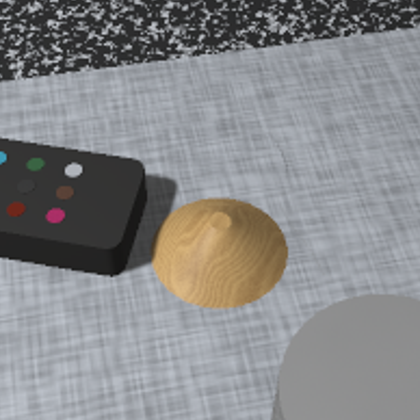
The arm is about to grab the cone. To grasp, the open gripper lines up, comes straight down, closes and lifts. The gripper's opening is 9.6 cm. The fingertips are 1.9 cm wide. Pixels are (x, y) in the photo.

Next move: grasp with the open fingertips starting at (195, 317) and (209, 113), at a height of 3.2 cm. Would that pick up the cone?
No.
